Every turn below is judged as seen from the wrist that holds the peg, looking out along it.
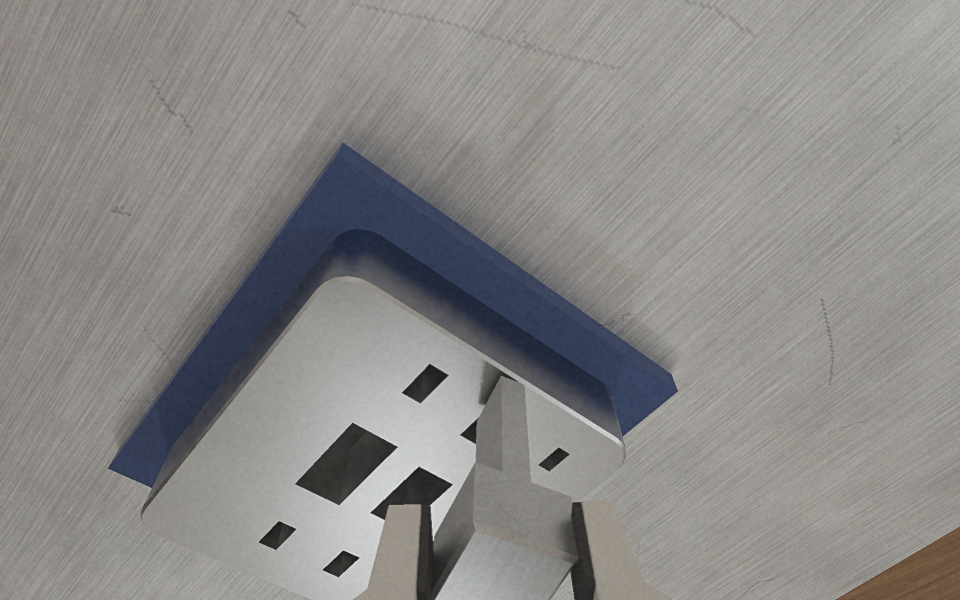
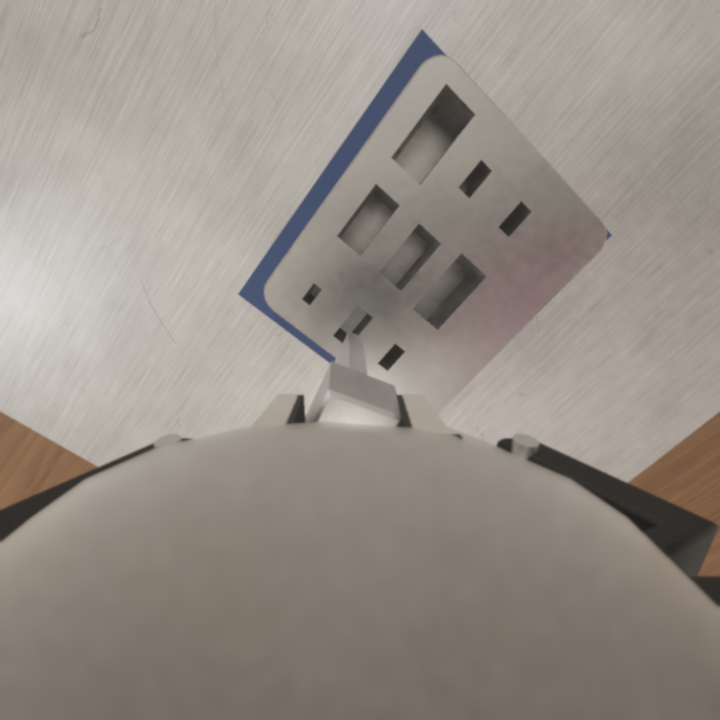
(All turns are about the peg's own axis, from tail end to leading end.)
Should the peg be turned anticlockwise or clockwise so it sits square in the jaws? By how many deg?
anticlockwise, 24 degrees
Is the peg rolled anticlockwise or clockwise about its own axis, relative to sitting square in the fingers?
clockwise
